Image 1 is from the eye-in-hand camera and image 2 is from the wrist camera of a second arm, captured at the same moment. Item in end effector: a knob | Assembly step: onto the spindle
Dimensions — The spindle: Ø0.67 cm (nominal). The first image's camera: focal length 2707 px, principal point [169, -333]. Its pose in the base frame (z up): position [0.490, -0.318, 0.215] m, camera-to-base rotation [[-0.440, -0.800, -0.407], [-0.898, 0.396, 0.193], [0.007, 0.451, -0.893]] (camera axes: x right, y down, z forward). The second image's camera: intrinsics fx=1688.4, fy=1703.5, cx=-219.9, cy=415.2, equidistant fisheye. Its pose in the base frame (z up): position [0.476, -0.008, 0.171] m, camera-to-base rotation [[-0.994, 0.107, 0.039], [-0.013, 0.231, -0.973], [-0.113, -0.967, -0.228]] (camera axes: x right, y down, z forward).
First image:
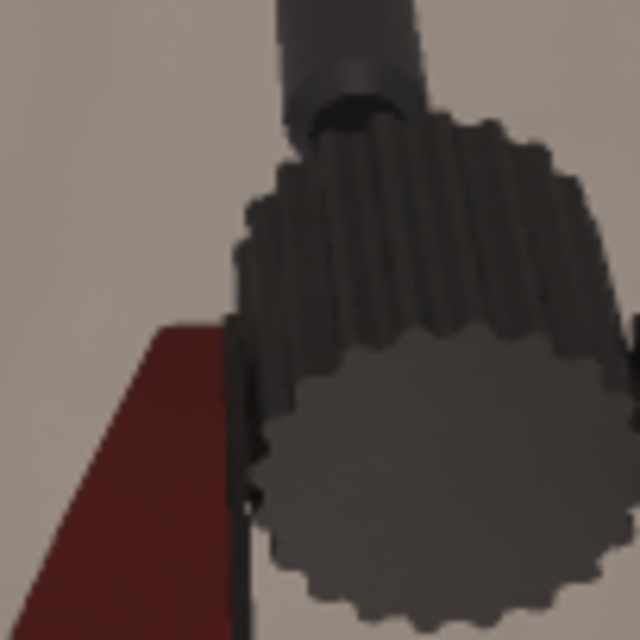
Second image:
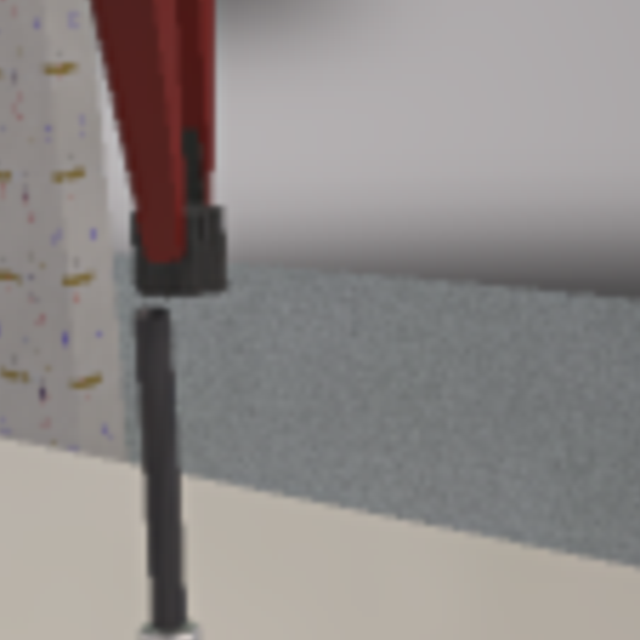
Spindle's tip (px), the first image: [359, 134]
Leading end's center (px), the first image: [416, 259]
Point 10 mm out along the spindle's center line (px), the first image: [375, 280]
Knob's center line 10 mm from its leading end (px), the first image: [440, 415]
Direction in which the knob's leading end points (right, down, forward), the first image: [-0.02, -0.45, 0.89]
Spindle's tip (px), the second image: [151, 307]
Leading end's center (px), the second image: [181, 290]
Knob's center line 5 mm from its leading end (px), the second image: [179, 261]
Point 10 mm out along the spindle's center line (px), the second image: [147, 249]
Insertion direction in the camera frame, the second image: [0.11, 0.97, 0.23]
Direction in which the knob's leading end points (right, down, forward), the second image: [0.11, 0.97, 0.22]
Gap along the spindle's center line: 2 mm
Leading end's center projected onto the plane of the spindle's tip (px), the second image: [182, 303]
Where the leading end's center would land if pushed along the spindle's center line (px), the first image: [411, 225]
